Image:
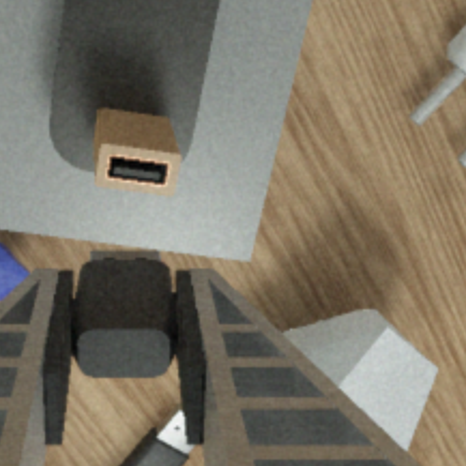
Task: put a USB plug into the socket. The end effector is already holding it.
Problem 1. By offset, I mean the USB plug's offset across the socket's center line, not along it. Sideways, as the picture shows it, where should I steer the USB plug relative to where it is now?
Further right
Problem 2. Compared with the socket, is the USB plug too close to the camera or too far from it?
Too far
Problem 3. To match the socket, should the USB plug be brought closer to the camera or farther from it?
Closer
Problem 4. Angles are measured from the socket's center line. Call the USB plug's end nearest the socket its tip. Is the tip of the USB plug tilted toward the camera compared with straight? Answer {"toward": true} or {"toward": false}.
{"toward": false}
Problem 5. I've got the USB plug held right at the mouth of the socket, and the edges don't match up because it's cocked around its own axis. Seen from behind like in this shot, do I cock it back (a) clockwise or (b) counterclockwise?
a
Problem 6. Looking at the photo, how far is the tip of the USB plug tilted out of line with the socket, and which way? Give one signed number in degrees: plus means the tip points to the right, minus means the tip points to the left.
1.8°
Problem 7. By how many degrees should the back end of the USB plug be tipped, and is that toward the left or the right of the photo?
1.8°, toward the right.
